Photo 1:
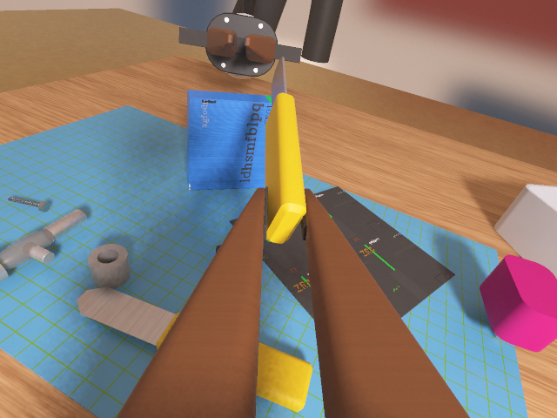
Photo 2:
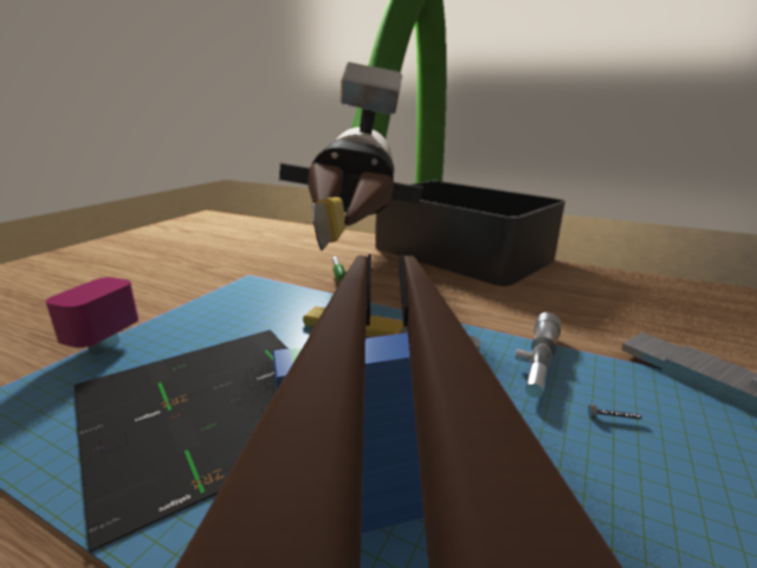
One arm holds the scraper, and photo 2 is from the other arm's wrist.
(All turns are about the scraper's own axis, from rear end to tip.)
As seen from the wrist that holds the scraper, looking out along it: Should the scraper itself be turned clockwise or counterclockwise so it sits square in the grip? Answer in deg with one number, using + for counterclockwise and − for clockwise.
+19
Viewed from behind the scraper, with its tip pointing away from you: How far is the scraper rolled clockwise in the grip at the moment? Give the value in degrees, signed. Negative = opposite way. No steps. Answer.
+19
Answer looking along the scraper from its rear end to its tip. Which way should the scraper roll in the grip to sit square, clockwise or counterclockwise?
counterclockwise
